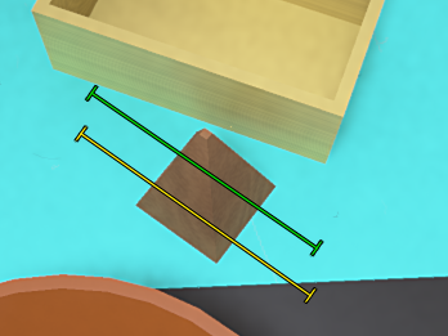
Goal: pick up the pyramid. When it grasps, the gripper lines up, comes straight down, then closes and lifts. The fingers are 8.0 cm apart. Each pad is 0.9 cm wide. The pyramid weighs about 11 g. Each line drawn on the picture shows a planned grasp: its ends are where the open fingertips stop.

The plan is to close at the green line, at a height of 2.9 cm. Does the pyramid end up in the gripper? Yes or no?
Yes
